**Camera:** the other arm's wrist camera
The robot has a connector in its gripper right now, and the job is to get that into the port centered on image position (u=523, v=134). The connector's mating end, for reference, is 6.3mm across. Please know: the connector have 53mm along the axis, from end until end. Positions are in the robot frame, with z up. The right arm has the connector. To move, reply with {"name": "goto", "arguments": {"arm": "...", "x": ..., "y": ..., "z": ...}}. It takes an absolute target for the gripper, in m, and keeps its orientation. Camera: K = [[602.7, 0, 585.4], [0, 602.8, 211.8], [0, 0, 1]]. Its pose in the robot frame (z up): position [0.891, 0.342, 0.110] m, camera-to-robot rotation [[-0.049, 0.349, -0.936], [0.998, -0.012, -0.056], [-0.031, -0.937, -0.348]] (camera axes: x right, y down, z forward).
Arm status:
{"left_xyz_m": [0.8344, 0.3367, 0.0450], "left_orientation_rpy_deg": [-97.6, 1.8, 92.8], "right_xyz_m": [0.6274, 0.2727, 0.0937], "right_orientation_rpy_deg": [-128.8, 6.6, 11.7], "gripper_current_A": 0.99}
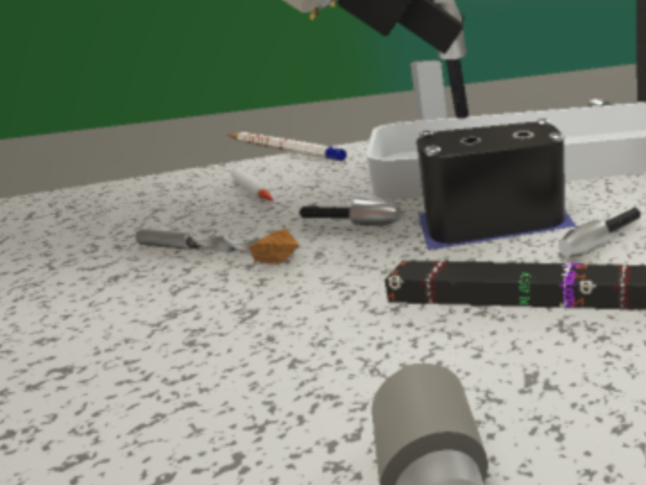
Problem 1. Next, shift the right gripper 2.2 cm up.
{"name": "goto", "arguments": {"arm": "right", "x": 0.6274, "y": 0.2727, "z": 0.1157}}
